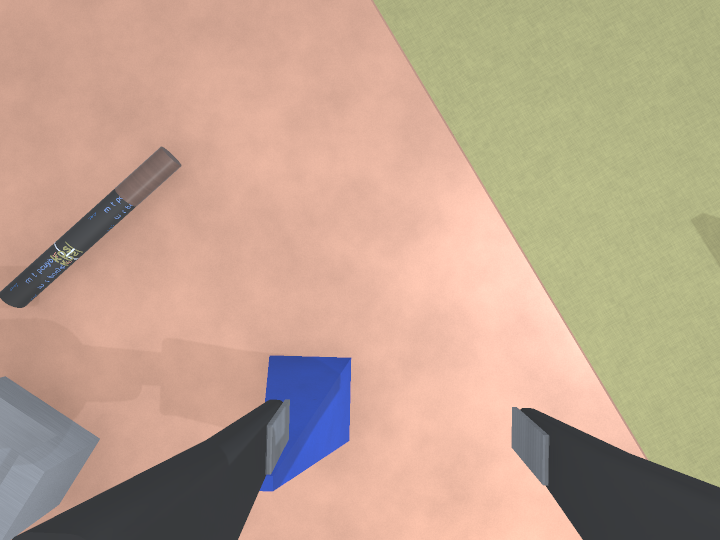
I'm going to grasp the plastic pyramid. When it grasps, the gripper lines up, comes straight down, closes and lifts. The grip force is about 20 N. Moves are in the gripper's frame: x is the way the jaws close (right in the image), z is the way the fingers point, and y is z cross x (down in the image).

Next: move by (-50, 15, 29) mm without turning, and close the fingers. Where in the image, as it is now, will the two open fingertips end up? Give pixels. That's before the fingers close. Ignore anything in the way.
(191, 424) and (371, 430)

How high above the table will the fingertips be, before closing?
81 mm

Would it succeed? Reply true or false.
true
